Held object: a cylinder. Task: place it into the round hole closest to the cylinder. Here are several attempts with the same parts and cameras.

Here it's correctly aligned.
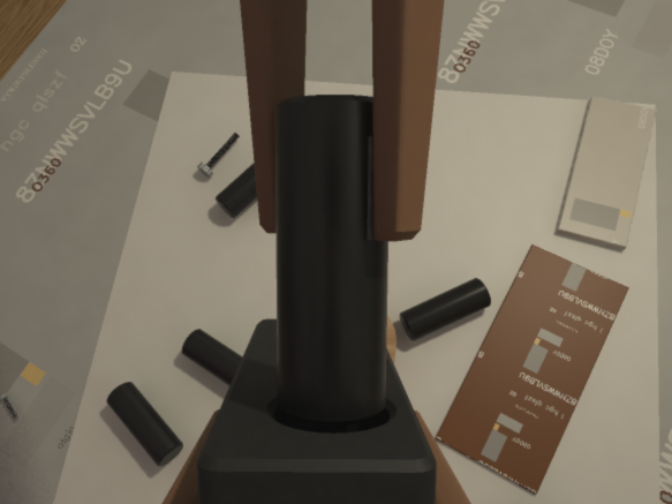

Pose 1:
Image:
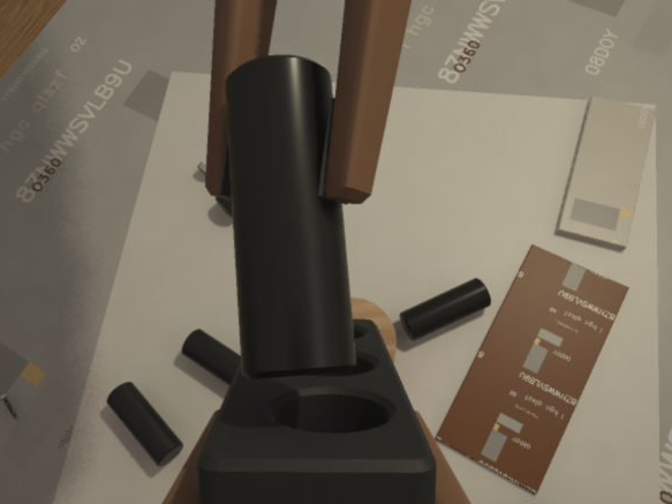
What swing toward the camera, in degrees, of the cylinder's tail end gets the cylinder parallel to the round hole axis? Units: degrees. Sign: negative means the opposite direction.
16.8
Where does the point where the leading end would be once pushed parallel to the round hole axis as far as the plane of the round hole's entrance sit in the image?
x=299, y=420

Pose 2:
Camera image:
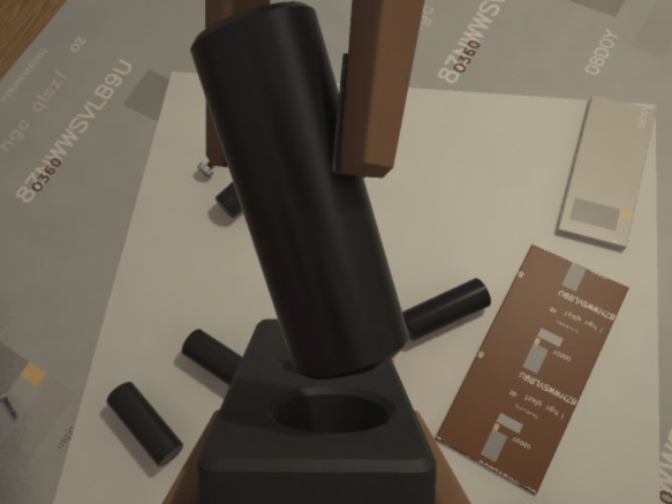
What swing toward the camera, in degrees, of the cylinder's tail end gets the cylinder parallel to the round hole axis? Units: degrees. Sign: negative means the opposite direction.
-3.2
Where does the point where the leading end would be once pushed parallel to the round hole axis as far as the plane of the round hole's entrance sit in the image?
x=351, y=426
